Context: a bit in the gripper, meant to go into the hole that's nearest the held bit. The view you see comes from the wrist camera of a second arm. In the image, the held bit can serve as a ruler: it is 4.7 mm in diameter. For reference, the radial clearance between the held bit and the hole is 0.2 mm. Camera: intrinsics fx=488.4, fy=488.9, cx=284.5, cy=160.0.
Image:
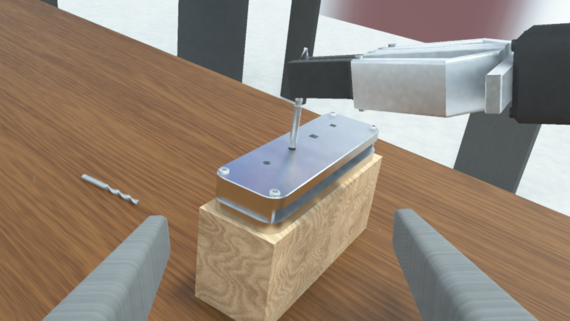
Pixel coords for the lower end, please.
[292, 146]
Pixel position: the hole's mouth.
[291, 148]
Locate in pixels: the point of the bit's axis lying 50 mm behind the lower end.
[303, 68]
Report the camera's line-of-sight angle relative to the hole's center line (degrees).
65 deg
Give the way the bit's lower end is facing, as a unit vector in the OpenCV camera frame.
[-0.12, 0.89, 0.44]
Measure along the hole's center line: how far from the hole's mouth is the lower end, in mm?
1 mm
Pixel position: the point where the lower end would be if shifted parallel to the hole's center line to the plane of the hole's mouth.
[292, 148]
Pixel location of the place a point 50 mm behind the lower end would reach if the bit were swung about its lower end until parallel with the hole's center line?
[303, 68]
